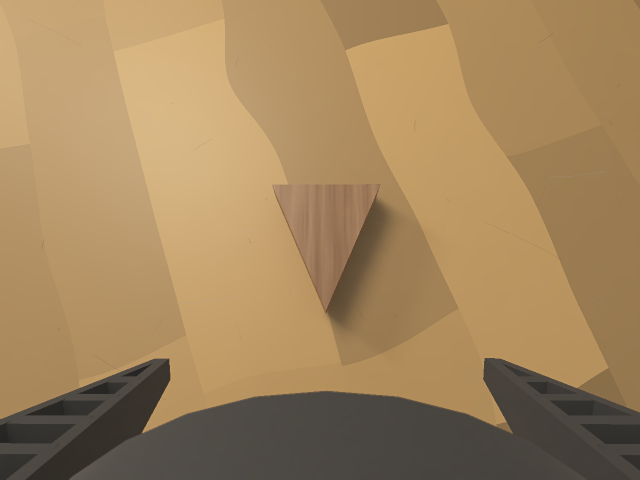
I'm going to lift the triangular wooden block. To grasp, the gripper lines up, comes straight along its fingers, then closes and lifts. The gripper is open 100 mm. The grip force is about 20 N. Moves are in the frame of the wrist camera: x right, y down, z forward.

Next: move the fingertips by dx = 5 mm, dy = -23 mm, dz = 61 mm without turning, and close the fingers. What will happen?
It's held firmly, and lifts cleanly.
